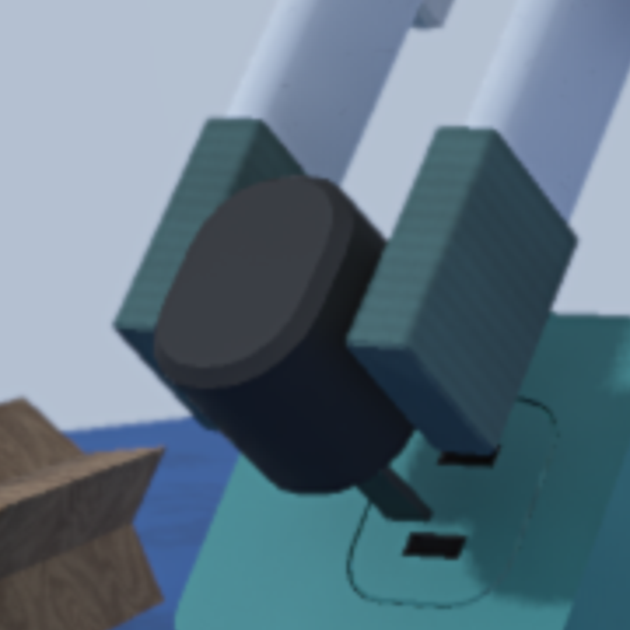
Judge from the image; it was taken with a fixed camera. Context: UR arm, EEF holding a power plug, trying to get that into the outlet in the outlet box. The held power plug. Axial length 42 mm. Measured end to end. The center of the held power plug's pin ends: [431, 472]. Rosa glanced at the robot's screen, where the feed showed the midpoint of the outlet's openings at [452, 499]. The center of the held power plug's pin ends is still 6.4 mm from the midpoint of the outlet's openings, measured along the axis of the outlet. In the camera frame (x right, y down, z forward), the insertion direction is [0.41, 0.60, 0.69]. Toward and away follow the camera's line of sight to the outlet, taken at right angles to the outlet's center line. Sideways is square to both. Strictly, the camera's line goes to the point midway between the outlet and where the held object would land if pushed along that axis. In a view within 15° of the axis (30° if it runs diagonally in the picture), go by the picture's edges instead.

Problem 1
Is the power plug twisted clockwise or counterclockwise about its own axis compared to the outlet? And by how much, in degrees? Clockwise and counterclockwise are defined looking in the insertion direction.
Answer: Clockwise, 1 deg

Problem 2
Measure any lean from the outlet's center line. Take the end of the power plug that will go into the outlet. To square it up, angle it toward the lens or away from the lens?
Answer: Away from the lens

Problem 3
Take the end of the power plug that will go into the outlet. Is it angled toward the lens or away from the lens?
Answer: Toward the lens

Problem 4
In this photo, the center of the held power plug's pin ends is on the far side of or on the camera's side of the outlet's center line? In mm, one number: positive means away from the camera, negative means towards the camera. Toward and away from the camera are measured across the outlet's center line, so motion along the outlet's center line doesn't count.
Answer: 0

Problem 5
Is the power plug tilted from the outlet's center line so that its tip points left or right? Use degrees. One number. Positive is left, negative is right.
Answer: -2

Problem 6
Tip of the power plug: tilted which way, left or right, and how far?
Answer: 2° to the right

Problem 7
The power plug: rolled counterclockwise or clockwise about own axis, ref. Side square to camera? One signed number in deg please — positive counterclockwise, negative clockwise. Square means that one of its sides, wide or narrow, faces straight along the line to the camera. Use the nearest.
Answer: 34

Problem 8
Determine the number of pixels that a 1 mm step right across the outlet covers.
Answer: 8.4

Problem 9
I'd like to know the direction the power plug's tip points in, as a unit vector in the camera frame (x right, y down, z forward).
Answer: [0.47, 0.61, 0.64]

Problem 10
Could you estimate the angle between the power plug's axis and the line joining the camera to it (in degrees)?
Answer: 47 deg

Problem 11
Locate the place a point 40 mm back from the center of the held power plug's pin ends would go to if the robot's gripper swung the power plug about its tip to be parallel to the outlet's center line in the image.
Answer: [272, 286]

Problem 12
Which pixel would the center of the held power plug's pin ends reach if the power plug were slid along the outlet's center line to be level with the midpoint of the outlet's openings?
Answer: [454, 499]

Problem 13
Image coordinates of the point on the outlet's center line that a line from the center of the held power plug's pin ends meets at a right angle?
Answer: [428, 471]

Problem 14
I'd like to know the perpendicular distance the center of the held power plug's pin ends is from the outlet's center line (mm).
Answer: 0 mm
